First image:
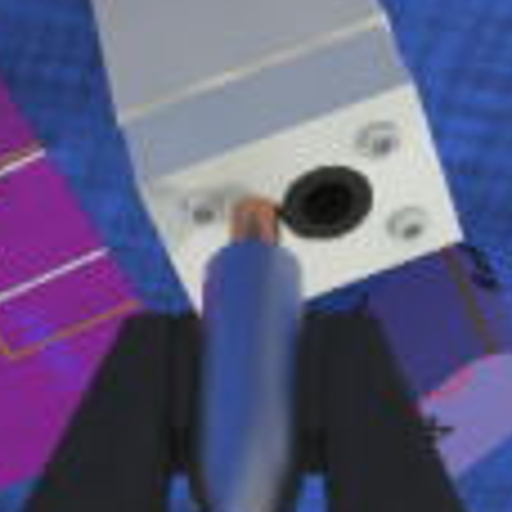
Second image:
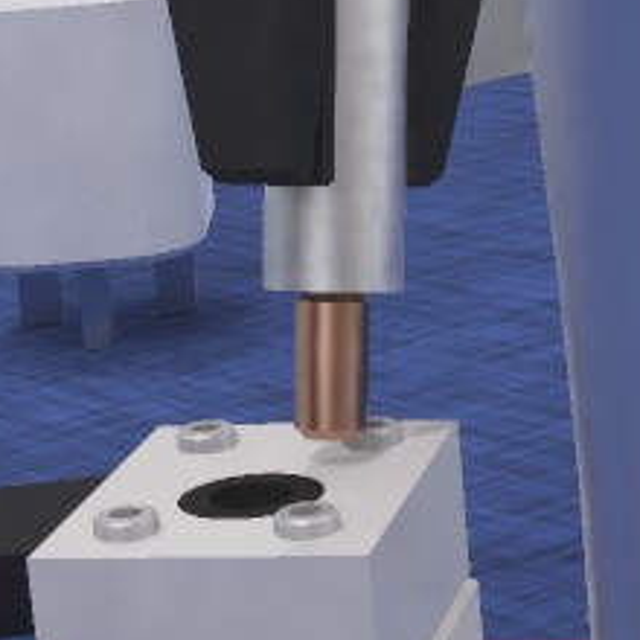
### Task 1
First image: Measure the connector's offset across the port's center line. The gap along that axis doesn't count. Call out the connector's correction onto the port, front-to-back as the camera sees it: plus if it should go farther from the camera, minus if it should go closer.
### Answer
+4.0 mm
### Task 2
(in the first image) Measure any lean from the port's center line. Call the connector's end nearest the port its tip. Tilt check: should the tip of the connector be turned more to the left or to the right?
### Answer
left
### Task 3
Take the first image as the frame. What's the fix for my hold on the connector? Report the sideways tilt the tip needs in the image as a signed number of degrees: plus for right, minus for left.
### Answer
-12°
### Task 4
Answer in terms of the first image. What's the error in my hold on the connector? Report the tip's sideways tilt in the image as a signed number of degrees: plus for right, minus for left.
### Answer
12°
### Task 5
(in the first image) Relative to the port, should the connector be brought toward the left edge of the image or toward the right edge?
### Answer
It should be brought toward the right edge.
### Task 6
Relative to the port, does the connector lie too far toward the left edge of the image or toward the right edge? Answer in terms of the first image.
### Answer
It lies too far toward the left edge.
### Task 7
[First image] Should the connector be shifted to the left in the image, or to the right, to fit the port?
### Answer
It should be shifted to the right.
